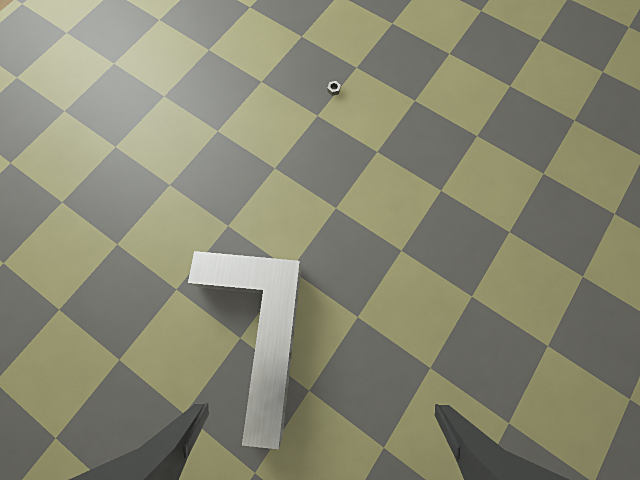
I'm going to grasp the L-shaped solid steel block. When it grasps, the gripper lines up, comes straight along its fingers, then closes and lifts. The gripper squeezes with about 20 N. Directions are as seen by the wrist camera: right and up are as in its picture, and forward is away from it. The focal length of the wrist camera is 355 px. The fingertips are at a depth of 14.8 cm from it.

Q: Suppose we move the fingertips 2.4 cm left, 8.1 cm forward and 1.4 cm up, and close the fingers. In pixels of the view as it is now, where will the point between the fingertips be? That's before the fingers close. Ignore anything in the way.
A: [283, 328]

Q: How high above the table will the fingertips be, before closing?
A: 1.3 cm

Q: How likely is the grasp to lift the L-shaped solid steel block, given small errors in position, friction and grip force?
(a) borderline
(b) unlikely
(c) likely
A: c
